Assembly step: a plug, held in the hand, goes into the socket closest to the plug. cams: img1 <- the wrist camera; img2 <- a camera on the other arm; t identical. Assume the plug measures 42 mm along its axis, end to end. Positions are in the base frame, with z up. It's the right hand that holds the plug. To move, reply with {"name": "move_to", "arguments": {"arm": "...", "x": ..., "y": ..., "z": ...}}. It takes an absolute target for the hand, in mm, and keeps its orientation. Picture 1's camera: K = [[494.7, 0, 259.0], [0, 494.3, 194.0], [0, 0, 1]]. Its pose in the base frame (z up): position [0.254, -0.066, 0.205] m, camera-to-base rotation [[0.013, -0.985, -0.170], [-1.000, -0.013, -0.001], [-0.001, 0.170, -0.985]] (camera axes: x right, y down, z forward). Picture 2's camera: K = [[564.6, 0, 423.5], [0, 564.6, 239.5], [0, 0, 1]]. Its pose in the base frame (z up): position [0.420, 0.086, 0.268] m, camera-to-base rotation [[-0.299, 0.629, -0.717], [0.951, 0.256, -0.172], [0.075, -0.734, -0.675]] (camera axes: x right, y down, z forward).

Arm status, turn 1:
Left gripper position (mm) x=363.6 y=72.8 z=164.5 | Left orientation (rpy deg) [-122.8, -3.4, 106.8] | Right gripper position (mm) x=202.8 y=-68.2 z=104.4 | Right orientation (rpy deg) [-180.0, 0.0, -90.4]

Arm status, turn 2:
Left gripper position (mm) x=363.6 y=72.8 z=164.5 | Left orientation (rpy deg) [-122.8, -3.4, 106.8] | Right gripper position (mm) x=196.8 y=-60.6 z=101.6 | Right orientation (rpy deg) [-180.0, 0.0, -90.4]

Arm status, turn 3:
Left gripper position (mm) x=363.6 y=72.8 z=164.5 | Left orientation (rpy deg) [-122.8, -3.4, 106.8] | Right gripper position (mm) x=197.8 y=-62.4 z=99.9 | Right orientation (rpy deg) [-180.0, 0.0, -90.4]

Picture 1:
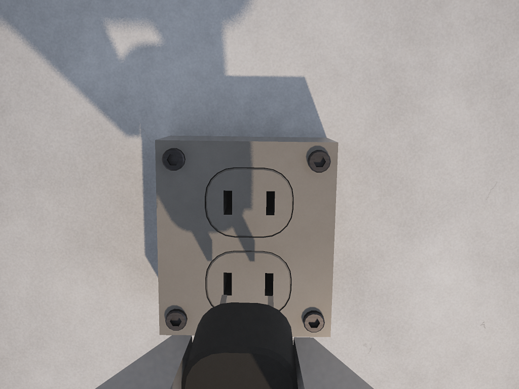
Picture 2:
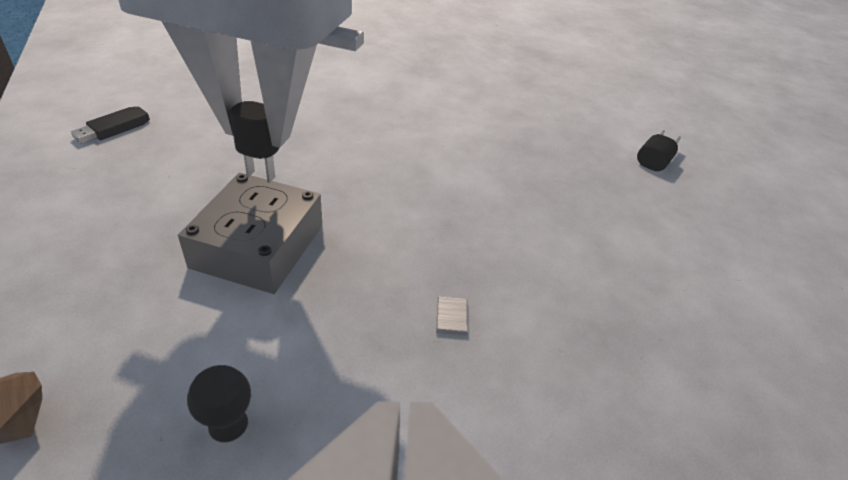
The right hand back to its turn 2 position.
{"name": "move_to", "arguments": {"arm": "right", "x": 196.8, "y": -60.6, "z": 101.6}}
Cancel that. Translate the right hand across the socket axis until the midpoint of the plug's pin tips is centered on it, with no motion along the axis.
{"name": "move_to", "arguments": {"arm": "right", "x": 198.7, "y": -62.3, "z": 99.9}}
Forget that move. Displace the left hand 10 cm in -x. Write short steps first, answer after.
Now at x=363.6 y=72.8 z=164.5
Move by x=-100.0 y=0.0 z=0.0
x: 363.6 - 100.0 = 263.6
y: 72.8 + 0.0 = 72.8
z: 164.5 + 0.0 = 164.5
So: {"name": "move_to", "arguments": {"arm": "left", "x": 263.6, "y": 72.8, "z": 164.5}}
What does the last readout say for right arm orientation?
[-180.0, 0.0, -90.4]
